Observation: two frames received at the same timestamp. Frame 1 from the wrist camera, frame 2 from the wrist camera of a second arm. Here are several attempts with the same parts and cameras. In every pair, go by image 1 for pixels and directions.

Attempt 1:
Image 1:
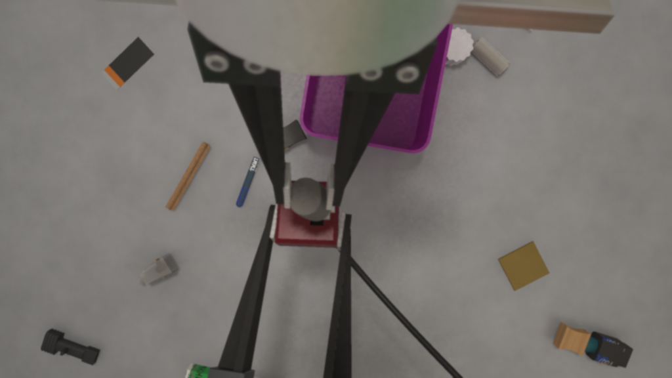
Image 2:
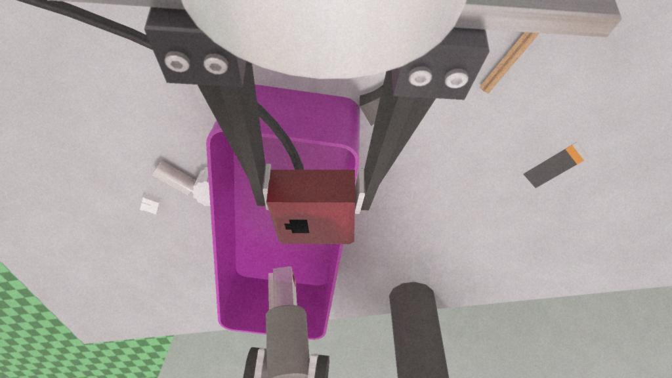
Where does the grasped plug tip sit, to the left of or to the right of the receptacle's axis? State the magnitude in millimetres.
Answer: 4 mm right
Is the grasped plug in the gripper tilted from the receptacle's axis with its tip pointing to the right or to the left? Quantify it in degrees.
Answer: 8° right
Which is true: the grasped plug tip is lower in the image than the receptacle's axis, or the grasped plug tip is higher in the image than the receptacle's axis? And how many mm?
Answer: 0 mm
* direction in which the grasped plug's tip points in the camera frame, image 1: [0.16, 0.16, 0.97]

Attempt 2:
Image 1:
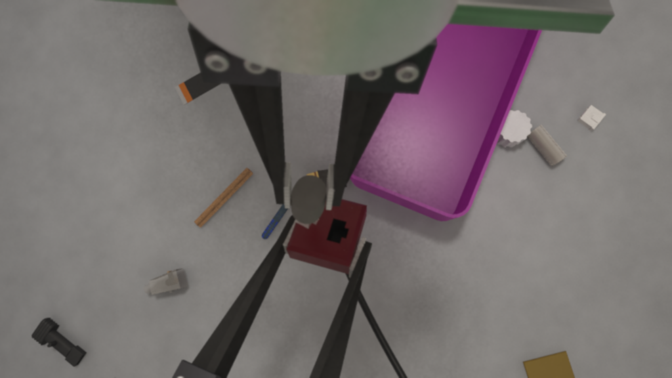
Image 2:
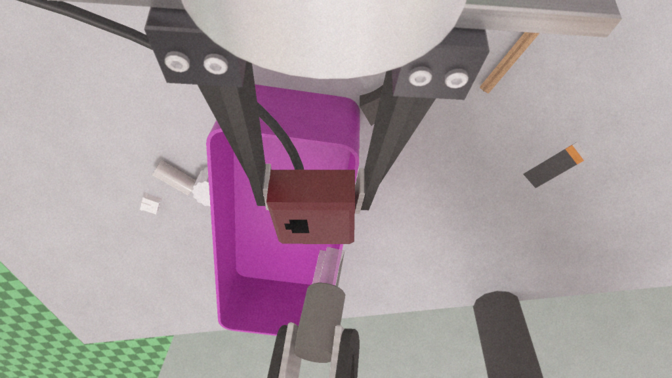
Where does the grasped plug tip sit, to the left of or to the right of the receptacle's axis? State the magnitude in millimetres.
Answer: 12 mm left
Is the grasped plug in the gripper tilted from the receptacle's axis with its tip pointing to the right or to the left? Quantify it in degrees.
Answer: 5° left
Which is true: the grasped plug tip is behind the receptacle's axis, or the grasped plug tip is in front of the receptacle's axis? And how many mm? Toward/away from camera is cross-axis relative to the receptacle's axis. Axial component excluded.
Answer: 6 mm behind
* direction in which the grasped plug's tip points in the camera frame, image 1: [-0.08, 0.29, 0.95]

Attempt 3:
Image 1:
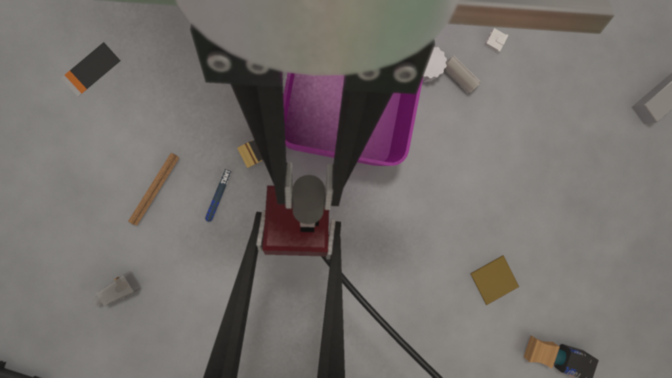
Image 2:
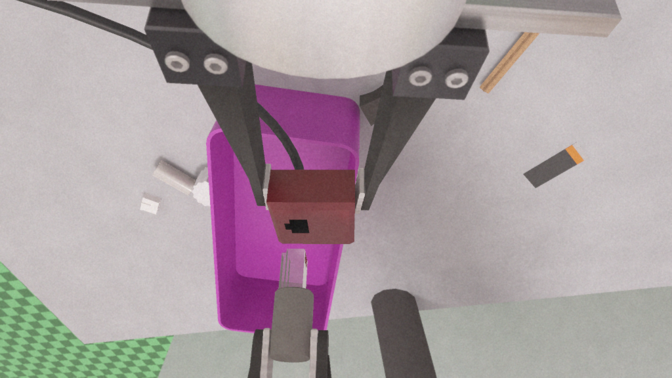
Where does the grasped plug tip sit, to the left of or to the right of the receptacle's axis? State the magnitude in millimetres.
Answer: 0 mm
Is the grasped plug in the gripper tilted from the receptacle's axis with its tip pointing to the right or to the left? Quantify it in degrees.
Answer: 0°
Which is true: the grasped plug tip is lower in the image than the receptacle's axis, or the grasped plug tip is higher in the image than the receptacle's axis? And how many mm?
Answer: 0 mm
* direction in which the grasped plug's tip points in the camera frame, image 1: [-0.08, 0.29, 0.95]

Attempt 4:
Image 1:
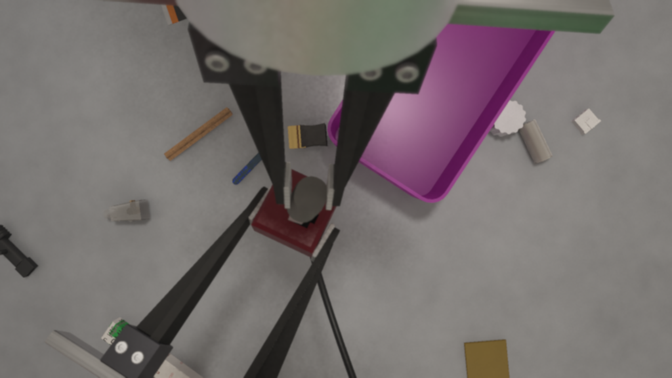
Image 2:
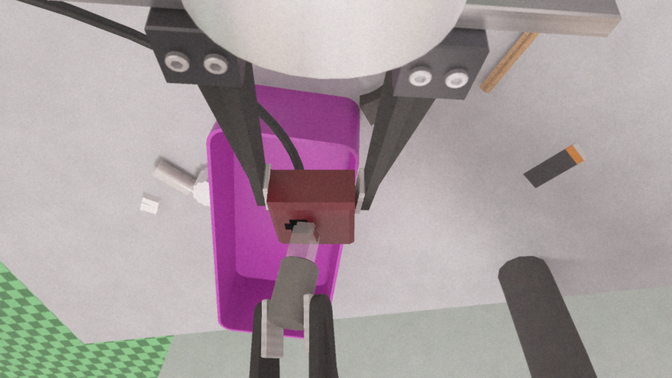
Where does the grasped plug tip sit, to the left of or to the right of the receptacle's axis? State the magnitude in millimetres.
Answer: 4 mm left
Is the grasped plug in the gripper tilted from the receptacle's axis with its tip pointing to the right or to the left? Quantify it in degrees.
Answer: 8° left
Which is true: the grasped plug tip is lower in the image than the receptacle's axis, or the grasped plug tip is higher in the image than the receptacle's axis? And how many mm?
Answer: 1 mm higher
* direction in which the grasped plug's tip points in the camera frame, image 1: [-0.22, 0.22, 0.95]

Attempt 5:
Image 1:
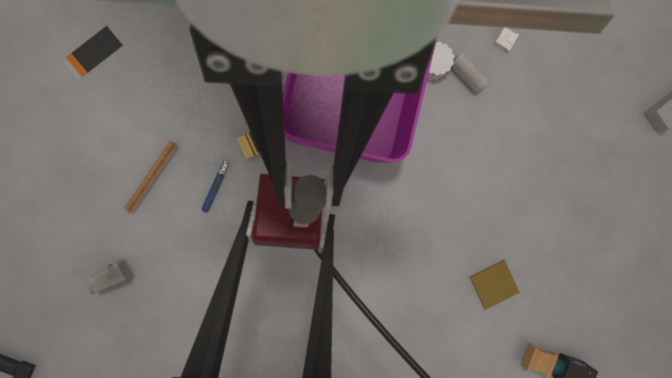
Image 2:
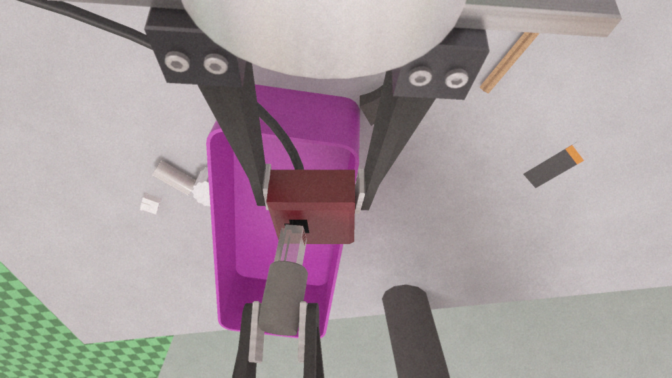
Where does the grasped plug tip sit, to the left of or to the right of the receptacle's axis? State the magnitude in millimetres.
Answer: 0 mm
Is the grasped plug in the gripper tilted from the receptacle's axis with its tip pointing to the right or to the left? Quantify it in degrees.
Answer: 6° left
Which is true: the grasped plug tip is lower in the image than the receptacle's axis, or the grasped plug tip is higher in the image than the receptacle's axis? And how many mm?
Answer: 3 mm lower
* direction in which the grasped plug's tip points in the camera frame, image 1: [-0.19, 0.29, 0.94]

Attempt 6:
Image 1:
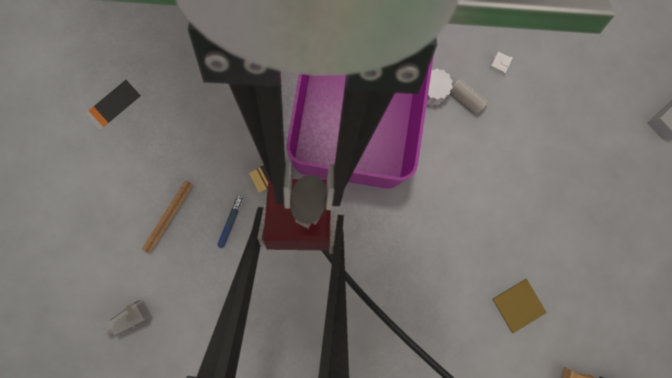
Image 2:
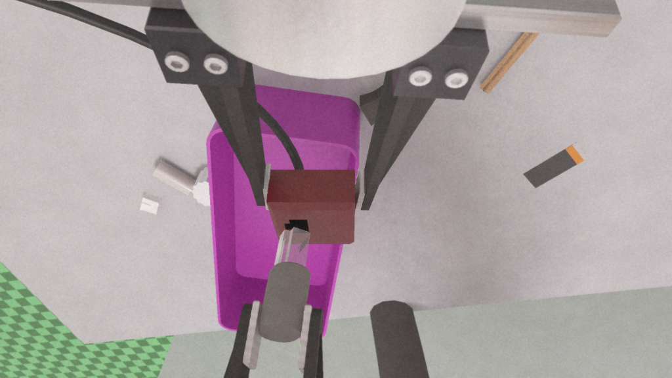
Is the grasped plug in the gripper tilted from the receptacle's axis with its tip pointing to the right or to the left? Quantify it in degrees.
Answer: 2° left
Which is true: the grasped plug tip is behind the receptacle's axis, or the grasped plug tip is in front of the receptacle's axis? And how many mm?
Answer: 5 mm in front
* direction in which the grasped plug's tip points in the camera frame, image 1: [-0.08, 0.29, 0.95]
